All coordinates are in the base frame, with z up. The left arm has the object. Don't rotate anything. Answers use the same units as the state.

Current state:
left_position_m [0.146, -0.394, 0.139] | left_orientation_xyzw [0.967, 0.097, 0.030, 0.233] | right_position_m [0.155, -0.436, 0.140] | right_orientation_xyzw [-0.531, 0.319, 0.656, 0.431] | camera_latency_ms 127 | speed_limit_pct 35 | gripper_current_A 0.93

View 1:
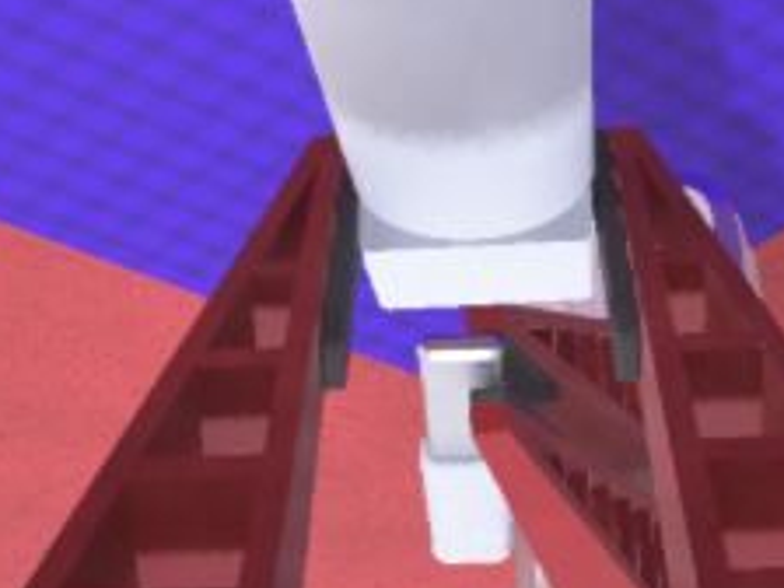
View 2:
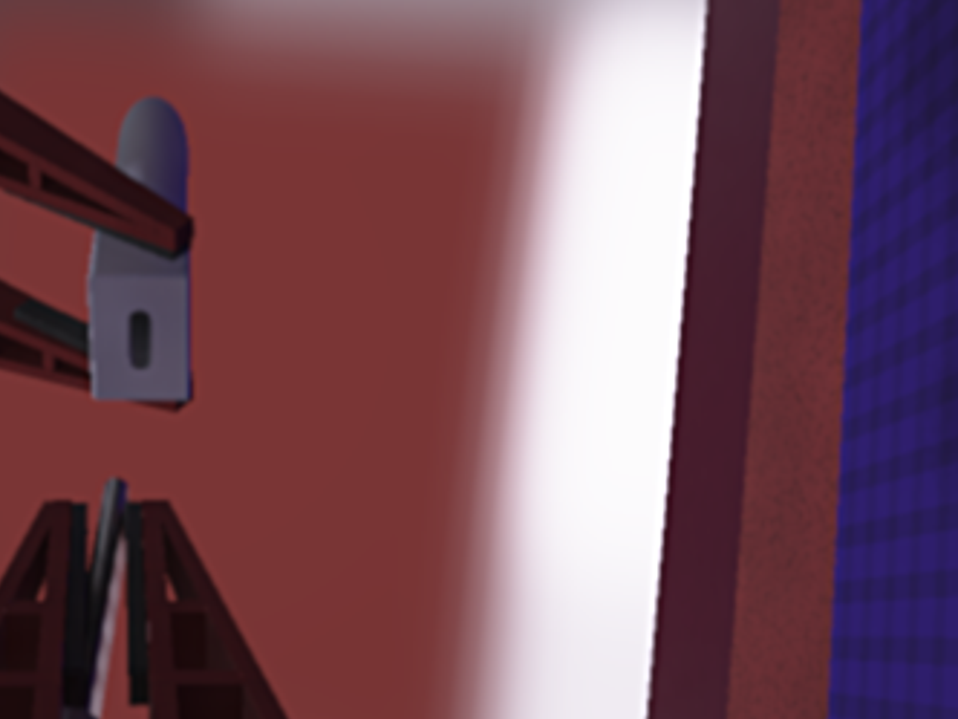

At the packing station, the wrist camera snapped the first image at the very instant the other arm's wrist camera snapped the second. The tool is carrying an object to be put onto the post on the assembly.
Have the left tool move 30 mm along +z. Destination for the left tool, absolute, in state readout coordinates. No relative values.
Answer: [0.146, -0.394, 0.169]
